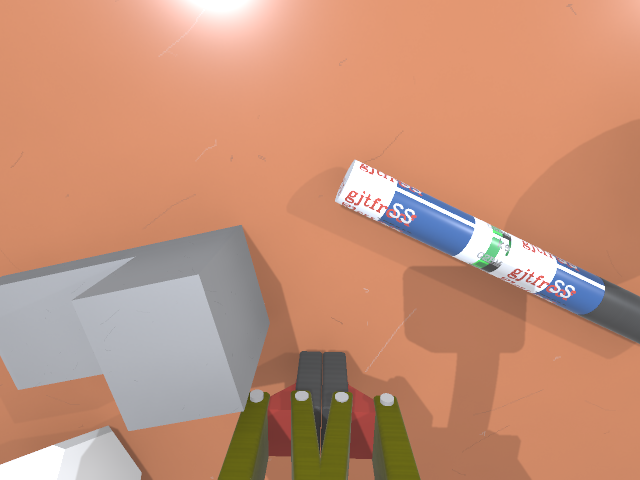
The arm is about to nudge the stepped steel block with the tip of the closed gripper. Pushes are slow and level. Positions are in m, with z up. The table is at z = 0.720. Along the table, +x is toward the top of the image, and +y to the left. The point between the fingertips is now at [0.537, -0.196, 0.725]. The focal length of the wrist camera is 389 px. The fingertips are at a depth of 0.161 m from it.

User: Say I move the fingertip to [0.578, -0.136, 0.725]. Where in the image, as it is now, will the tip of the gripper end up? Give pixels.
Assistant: [165, 282]

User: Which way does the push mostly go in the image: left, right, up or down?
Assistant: left

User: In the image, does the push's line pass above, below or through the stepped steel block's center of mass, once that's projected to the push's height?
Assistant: Above it

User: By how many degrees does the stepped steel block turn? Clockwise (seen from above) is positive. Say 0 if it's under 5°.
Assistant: -20
